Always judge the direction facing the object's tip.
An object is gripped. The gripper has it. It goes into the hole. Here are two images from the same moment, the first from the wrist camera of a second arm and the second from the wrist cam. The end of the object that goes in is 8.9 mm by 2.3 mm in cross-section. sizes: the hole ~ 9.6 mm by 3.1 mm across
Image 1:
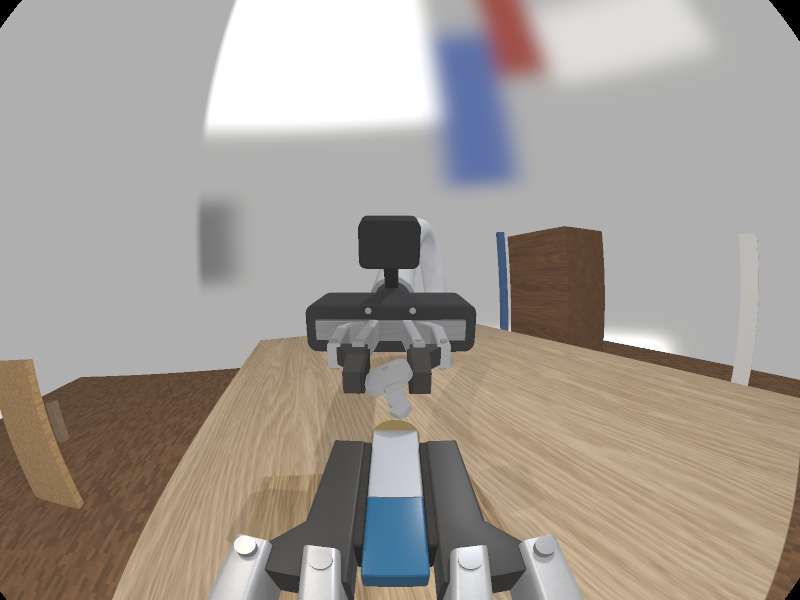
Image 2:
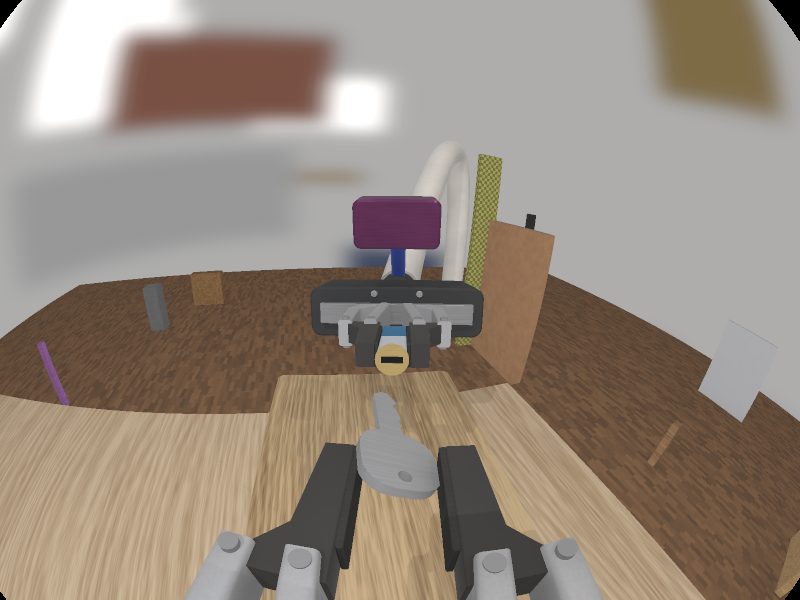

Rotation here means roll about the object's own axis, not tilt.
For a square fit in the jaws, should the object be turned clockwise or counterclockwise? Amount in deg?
24° clockwise
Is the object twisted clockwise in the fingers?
No
